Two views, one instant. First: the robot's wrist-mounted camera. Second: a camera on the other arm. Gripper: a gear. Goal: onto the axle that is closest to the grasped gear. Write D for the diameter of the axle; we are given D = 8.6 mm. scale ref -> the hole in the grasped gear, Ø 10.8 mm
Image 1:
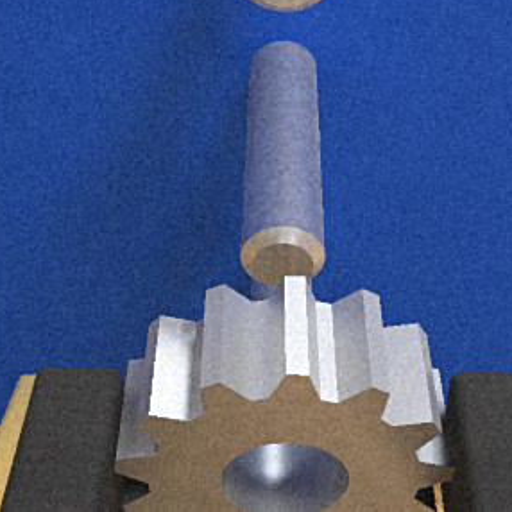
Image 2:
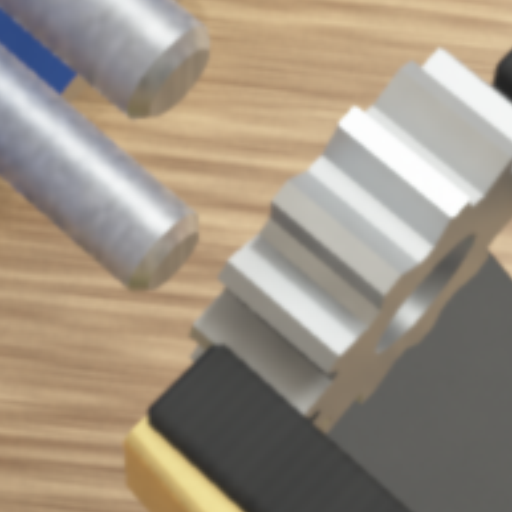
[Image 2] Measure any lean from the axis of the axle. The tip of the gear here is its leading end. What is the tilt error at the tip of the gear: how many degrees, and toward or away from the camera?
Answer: 2° toward the camera
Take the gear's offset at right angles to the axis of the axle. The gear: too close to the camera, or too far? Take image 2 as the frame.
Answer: Too far
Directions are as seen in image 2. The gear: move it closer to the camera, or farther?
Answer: Closer
